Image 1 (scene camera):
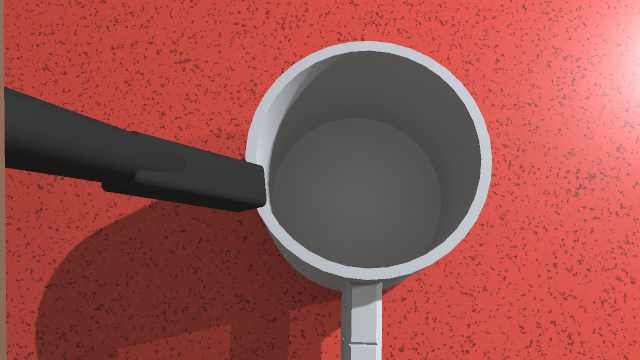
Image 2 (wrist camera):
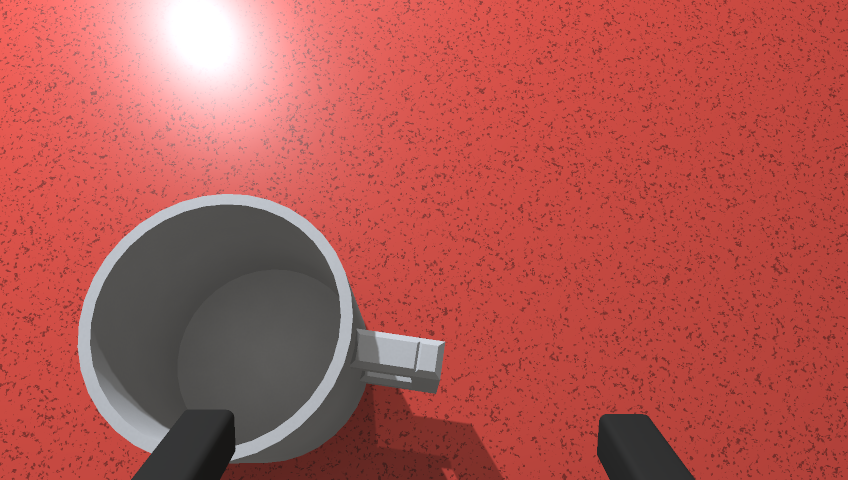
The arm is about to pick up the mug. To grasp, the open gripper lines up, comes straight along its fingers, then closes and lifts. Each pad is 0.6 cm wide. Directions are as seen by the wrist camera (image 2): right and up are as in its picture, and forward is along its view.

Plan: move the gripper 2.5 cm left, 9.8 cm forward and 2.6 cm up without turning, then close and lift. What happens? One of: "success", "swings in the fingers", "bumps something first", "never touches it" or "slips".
success
